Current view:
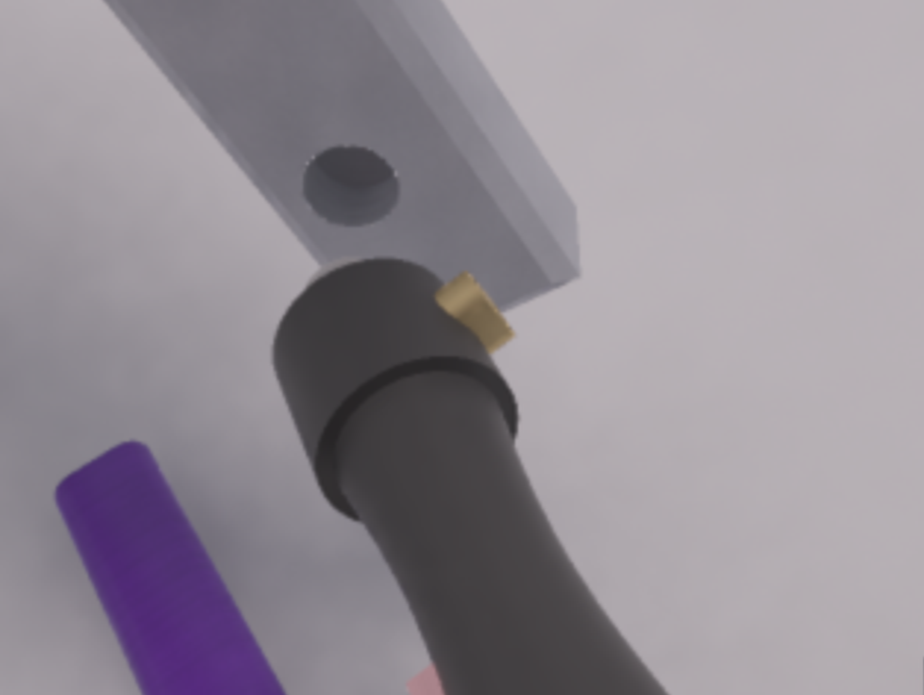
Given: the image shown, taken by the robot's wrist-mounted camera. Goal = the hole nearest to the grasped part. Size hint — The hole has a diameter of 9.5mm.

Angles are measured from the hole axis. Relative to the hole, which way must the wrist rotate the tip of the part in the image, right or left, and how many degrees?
Right, 20.5 degrees

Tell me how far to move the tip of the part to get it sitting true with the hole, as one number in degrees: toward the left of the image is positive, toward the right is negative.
-20.5°

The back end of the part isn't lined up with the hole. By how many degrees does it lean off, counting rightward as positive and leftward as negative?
+20.5°

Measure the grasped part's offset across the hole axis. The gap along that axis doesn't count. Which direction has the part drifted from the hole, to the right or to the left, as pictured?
It has drifted to the right.

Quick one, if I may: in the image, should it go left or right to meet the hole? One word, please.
left

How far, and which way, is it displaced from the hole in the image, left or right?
1.3 mm right

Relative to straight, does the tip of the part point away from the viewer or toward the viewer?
away

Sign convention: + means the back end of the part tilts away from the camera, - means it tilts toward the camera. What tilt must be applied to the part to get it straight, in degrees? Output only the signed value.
+7.5

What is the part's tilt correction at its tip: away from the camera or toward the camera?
The tip needs 7.5° toward the camera.

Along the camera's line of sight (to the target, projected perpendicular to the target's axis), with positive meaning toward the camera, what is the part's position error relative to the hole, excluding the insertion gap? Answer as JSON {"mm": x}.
{"mm": -3.4}
